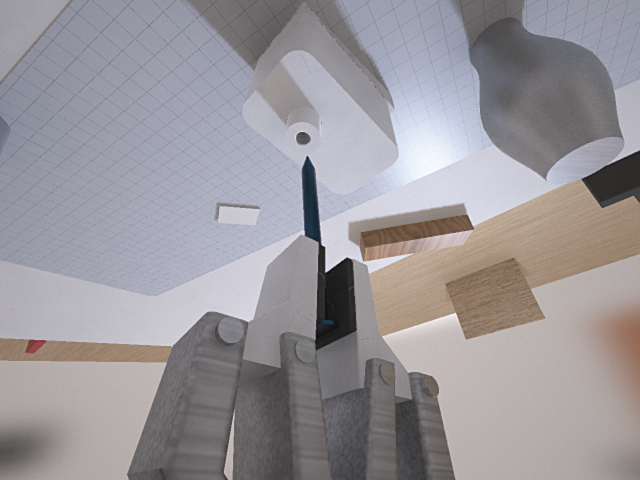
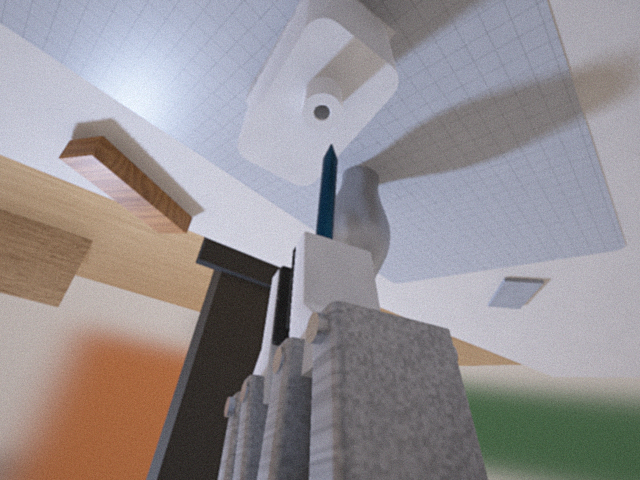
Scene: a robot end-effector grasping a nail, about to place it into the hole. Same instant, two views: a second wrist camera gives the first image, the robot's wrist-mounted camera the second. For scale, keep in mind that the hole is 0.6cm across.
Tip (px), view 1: (307, 156)
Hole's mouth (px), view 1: (302, 138)
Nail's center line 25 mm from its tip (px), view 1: (310, 207)
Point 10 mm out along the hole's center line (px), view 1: (301, 153)
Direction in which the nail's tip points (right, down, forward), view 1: [-0.06, -0.81, 0.58]
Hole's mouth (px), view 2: (322, 112)
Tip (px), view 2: (331, 144)
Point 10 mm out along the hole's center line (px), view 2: (321, 128)
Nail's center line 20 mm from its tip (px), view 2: (328, 188)
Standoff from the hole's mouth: 1.6 cm
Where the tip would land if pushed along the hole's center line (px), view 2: (331, 118)
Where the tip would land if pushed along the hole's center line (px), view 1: (309, 132)

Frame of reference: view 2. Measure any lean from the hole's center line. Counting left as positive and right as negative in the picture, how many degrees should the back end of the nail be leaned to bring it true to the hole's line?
-3°

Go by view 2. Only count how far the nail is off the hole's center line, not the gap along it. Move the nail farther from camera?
No

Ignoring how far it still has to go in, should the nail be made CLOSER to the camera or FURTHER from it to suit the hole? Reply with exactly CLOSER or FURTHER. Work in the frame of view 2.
CLOSER

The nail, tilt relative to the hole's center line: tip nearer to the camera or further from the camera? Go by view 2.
Nearer

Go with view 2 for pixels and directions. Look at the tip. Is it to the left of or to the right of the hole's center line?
Right
